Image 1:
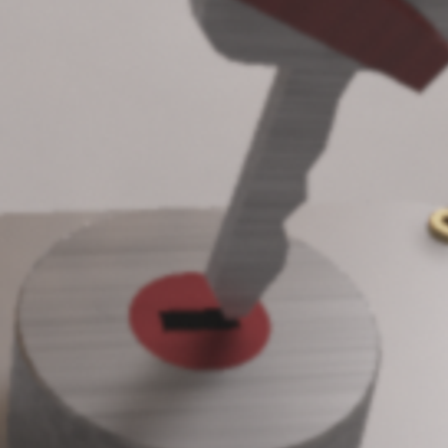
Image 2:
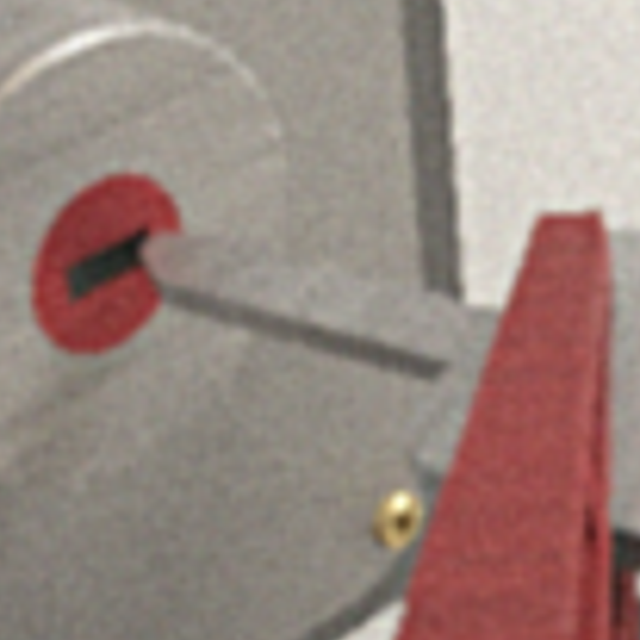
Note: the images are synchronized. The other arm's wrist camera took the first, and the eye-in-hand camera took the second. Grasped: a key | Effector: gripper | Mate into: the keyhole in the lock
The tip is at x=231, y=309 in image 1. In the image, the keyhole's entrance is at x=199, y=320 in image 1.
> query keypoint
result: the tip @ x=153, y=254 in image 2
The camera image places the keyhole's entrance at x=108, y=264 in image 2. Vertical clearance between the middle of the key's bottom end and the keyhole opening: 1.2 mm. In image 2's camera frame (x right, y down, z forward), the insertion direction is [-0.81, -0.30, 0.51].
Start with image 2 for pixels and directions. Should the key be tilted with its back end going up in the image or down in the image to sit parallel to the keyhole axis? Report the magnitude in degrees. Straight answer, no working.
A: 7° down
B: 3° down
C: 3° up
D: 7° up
A

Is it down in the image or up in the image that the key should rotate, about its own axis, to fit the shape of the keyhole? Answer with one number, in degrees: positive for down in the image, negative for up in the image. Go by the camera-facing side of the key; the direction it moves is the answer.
-8

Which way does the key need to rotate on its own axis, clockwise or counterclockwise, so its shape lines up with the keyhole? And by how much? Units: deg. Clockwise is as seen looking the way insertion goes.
Clockwise, 8°

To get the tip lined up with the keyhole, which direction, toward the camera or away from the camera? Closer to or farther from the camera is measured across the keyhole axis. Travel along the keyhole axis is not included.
Toward

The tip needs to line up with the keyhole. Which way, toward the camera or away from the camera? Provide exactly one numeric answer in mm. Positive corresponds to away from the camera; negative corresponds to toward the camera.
-2.0

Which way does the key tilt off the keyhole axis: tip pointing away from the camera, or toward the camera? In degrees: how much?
Toward, 6°

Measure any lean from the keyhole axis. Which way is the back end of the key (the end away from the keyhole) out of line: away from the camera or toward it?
Away from the camera
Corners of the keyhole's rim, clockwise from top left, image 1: x=157, y=310, x=235, y=307, x=242, y=329, x=163, y=333
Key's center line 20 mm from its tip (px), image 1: x=303, y=115
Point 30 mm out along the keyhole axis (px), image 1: x=247, y=19
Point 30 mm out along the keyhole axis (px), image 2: x=459, y=427
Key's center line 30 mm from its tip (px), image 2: x=556, y=365
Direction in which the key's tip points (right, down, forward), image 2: [-0.89, -0.21, 0.40]
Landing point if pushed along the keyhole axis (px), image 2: x=140, y=249
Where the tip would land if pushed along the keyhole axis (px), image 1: x=230, y=319
